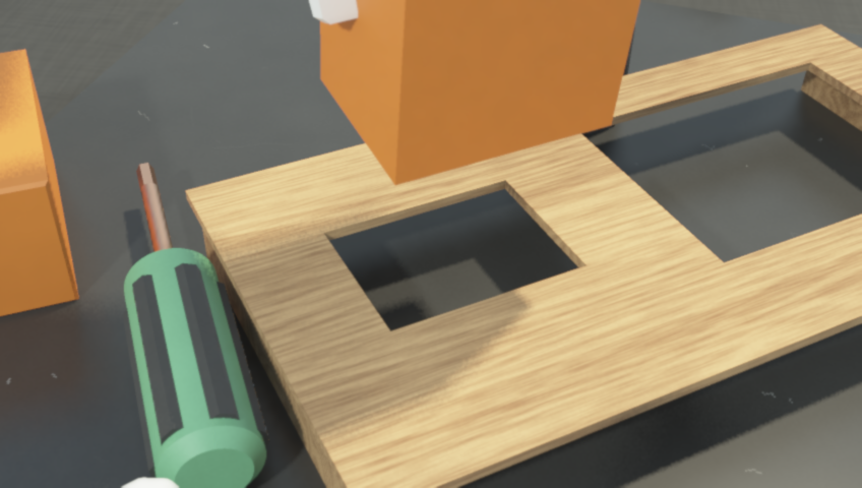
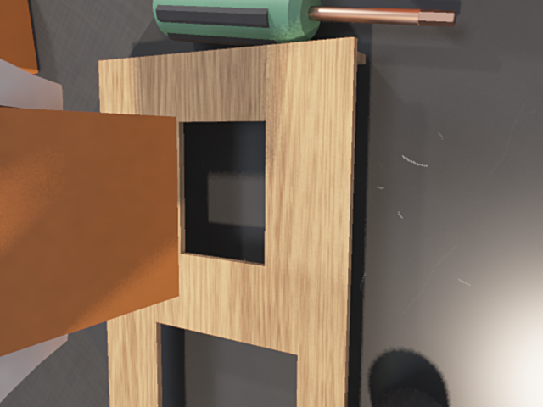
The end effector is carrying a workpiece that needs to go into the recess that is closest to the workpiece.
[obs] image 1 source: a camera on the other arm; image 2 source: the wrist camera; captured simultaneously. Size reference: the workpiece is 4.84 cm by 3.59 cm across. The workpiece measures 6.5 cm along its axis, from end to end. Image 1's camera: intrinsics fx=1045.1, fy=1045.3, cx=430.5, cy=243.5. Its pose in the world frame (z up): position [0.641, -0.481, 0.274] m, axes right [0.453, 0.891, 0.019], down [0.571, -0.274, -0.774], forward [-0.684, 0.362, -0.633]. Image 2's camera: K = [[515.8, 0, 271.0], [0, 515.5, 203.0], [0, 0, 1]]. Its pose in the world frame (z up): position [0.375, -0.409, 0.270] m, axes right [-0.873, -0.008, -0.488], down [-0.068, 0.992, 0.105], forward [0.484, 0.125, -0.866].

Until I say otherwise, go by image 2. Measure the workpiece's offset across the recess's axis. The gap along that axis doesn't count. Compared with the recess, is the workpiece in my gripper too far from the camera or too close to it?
It's too far from the camera.
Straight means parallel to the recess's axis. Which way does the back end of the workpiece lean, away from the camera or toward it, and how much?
Away from the camera, 6 degrees.
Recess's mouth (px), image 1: (453, 249)
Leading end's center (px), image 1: (464, 105)
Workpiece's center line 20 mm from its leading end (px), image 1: (473, 21)
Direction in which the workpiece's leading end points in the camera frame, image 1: [-0.07, 0.71, 0.70]
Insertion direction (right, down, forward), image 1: [-0.02, 0.77, 0.63]
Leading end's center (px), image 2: (135, 202)
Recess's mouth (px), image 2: (220, 191)
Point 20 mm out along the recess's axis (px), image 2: (184, 196)
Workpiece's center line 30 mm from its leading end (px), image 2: (37, 214)
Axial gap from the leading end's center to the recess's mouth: 40 mm
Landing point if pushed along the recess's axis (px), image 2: (215, 191)
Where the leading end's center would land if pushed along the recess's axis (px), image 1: (457, 254)
